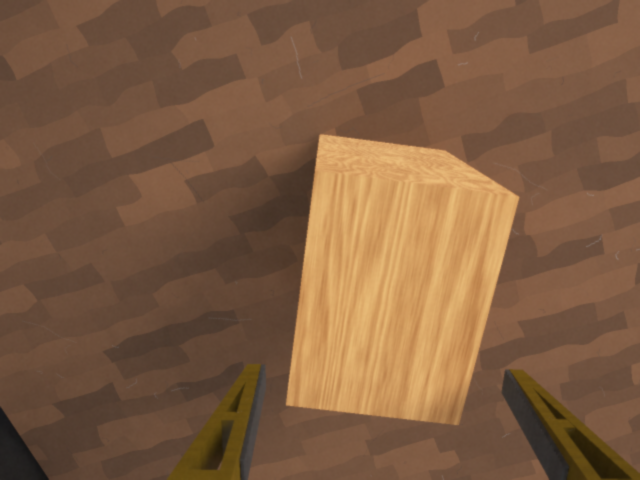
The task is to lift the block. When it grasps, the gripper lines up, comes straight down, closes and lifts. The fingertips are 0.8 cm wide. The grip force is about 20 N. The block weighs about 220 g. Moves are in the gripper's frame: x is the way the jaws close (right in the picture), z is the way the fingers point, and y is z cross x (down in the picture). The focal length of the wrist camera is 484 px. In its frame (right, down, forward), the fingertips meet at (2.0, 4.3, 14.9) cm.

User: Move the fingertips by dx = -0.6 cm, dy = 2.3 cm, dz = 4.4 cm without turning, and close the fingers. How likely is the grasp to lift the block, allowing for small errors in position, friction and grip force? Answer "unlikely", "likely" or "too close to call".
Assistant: unlikely

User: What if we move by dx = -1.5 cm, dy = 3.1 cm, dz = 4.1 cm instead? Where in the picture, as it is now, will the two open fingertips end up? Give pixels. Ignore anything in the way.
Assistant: (241, 381) and (419, 384)

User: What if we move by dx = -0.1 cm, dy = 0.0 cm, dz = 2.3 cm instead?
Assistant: (271, 337) and (477, 341)

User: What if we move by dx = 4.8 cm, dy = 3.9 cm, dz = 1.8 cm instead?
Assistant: (402, 439) and (600, 443)

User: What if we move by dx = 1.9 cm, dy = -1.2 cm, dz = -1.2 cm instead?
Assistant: (329, 365) and (594, 371)

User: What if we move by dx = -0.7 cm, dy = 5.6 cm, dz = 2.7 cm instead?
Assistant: (258, 454) and (442, 458)

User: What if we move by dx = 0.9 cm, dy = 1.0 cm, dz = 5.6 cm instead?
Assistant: (303, 318) and (475, 321)

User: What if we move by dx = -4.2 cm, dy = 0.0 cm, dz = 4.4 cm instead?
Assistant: (174, 308) and (358, 312)
